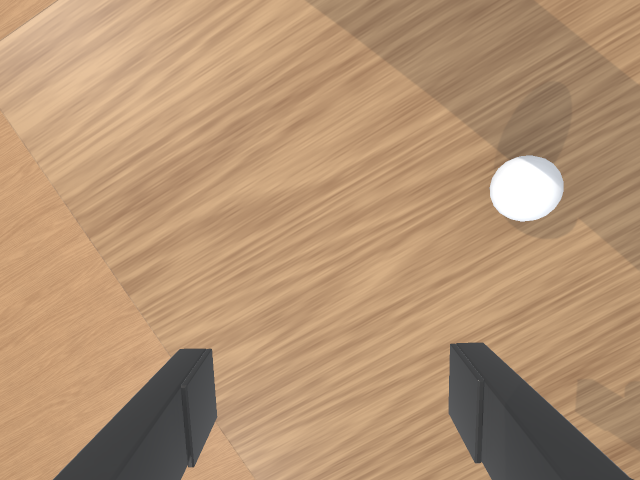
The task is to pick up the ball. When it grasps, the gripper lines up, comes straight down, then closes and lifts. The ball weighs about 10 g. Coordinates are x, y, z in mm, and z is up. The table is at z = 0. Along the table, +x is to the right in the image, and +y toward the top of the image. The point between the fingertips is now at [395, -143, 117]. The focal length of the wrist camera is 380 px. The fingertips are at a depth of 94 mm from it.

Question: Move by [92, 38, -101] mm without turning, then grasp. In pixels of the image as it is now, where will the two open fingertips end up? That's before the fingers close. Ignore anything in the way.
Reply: [455, 204] and [574, 201]

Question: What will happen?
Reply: It's held firmly, and lifts cleanly.

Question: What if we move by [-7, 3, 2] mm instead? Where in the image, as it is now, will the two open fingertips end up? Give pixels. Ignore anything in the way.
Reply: [181, 377] and [421, 372]

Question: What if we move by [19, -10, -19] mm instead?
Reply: [295, 381] and [489, 377]
